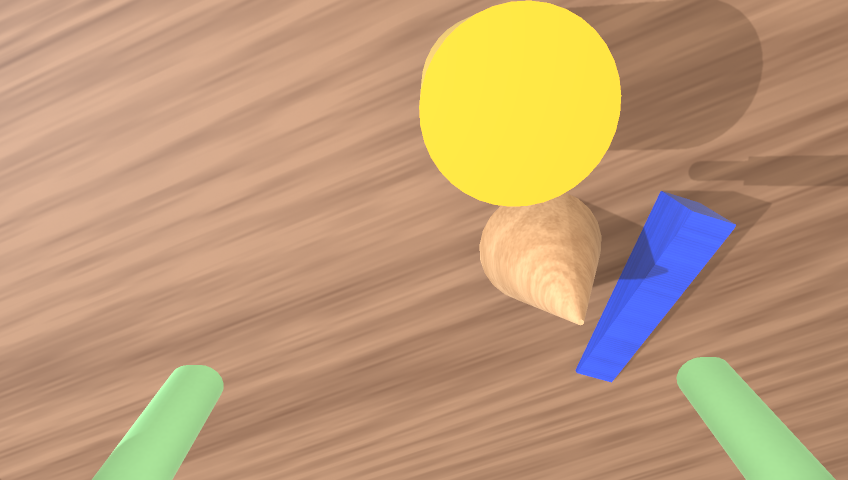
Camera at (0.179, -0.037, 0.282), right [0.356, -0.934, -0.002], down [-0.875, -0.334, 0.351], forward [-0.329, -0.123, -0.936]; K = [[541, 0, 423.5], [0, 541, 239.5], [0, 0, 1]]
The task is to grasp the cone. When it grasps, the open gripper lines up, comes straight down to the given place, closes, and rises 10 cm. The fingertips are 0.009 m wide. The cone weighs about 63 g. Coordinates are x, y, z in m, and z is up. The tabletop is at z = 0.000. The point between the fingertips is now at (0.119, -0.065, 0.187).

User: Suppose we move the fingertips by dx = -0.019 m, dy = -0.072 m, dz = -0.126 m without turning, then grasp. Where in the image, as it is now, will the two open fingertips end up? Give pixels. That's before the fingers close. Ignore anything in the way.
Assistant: (466, 298) and (673, 295)

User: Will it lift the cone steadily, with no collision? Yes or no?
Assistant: Yes

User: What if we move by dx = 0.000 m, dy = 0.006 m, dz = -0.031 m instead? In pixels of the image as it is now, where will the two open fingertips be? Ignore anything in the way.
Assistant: (242, 305) and (604, 299)

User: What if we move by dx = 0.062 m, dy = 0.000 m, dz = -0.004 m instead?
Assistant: (312, 95) and (846, 84)

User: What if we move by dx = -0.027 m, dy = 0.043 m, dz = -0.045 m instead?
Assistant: (112, 319) and (432, 314)
